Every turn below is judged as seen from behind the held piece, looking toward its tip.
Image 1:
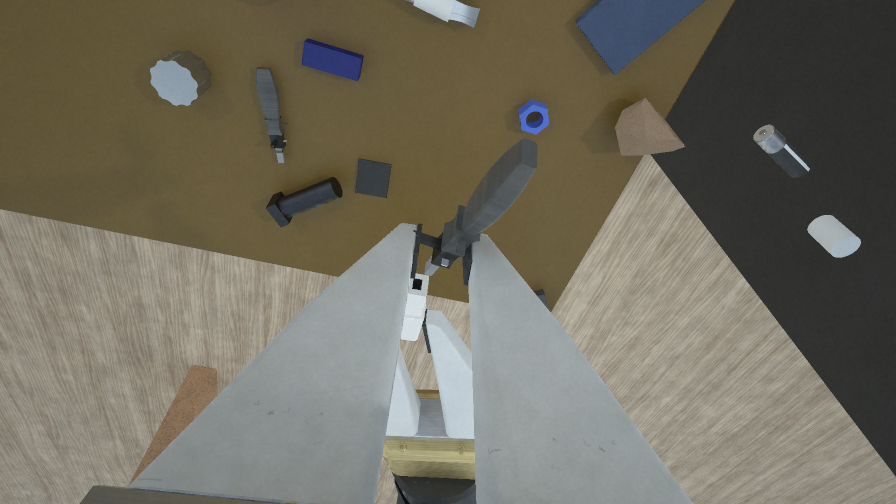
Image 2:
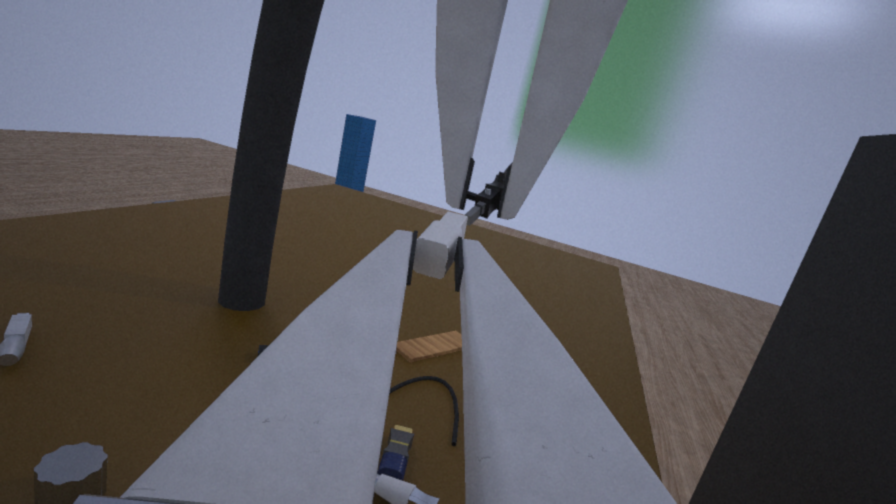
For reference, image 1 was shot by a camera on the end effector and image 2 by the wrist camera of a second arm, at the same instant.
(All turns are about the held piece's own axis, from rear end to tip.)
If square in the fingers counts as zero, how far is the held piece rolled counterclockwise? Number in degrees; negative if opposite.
-2
